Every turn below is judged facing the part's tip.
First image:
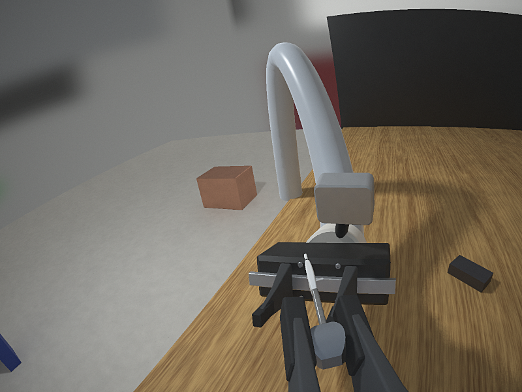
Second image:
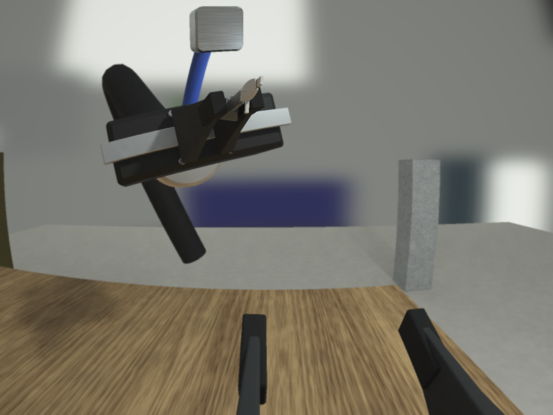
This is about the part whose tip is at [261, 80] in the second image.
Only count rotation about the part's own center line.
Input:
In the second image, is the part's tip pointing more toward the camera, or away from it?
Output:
Toward
